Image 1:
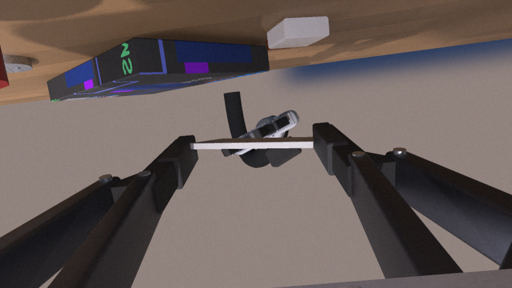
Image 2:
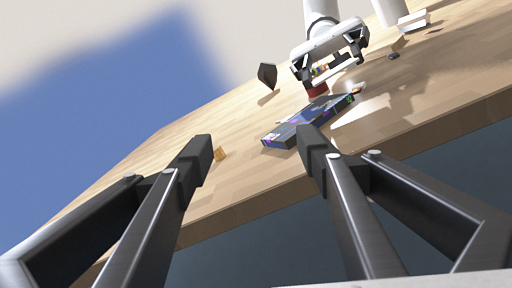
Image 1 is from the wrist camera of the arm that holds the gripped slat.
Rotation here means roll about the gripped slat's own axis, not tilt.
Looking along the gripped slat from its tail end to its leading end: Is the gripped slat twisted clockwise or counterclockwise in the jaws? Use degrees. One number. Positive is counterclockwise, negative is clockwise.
-4

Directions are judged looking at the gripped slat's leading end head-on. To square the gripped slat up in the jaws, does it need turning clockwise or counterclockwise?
clockwise

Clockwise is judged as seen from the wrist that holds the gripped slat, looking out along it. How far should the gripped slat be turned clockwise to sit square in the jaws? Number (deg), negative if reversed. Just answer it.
-4

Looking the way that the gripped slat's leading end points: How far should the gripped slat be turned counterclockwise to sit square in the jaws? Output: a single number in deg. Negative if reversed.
4
